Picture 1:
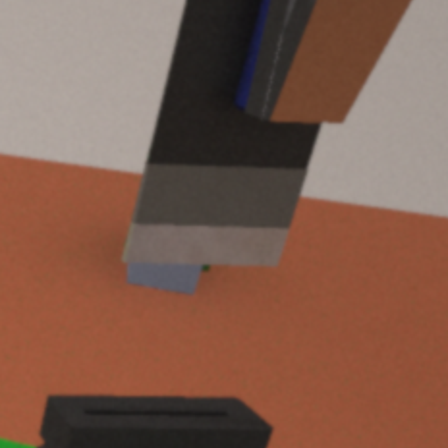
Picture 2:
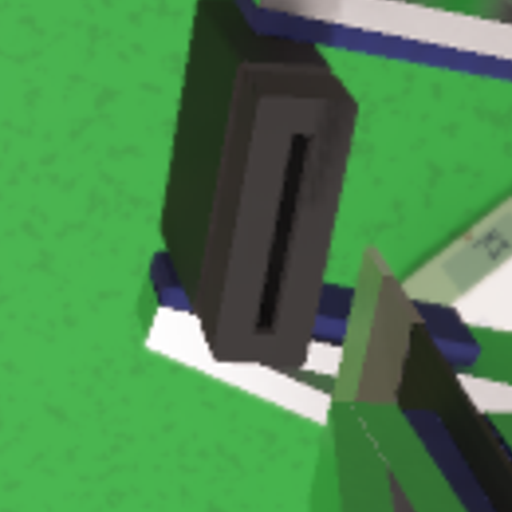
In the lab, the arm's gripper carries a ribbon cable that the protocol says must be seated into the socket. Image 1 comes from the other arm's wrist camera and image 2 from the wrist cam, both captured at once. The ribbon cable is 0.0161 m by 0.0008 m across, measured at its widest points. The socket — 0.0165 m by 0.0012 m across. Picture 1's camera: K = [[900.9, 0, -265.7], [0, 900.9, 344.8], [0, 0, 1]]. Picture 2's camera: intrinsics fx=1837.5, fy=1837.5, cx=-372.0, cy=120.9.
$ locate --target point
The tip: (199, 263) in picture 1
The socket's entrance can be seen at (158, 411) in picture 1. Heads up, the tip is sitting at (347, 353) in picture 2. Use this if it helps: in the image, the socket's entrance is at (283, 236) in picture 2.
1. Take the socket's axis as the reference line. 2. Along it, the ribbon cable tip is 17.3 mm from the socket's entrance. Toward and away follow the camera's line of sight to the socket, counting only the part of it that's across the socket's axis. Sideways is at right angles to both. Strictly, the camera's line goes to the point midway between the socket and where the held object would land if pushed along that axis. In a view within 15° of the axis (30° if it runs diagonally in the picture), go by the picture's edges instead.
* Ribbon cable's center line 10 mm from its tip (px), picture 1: (227, 166)
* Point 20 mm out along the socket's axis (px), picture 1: (206, 238)
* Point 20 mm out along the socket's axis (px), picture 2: (358, 374)
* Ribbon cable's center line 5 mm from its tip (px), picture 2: (368, 392)
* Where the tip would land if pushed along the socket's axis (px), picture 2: (283, 236)
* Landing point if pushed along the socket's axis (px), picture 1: (158, 411)

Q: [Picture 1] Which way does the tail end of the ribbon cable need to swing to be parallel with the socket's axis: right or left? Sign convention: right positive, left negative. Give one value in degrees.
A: 0

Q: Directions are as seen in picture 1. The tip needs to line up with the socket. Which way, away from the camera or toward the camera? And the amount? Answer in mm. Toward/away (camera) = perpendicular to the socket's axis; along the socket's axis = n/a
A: 0 mm

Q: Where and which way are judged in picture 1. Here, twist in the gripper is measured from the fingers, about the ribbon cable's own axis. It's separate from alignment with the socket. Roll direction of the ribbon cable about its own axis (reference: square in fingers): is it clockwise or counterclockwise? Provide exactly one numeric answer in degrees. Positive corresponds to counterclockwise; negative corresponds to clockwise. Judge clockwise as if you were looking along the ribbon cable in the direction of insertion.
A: 0

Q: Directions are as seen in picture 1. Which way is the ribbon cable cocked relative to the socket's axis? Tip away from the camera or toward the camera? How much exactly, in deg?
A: 0°
